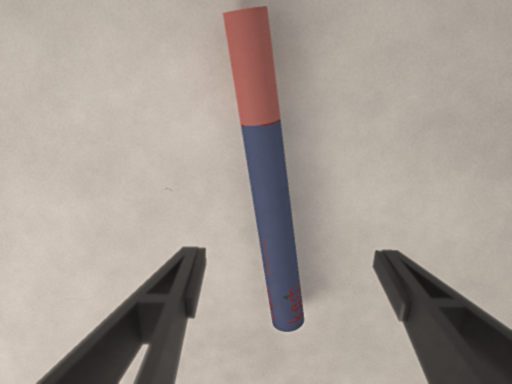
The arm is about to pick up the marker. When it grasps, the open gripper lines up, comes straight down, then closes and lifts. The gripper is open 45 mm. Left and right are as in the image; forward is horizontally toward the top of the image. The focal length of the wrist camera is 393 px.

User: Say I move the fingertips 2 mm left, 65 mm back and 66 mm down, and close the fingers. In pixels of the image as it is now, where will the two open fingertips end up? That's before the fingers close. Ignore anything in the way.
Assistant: [225, 298] and [317, 299]

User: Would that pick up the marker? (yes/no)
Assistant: yes

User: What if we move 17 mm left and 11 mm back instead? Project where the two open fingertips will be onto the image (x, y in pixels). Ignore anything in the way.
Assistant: [148, 289] and [309, 291]

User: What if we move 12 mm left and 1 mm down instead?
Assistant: [163, 252] and [328, 255]
